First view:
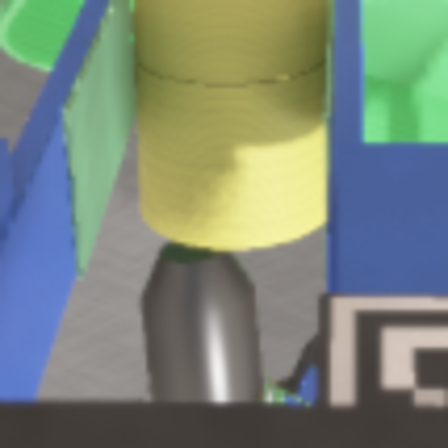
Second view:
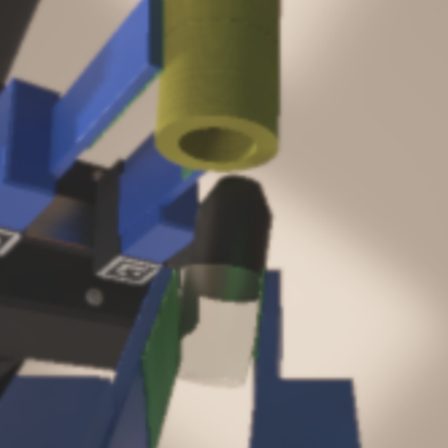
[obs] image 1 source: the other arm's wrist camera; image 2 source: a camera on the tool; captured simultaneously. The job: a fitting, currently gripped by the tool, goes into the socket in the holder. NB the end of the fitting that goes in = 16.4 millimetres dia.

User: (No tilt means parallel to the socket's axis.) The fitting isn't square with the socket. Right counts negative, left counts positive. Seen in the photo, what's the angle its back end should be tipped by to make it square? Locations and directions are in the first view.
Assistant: 3.7°

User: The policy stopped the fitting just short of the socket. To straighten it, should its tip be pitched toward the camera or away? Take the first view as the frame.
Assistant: Its tip should be pitched toward the camera.

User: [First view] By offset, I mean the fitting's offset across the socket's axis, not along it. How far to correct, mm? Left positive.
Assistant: -6.3 mm

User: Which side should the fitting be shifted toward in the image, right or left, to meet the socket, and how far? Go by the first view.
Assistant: Right, 6.3 mm

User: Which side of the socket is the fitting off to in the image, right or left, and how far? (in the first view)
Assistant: Left, 6.3 mm
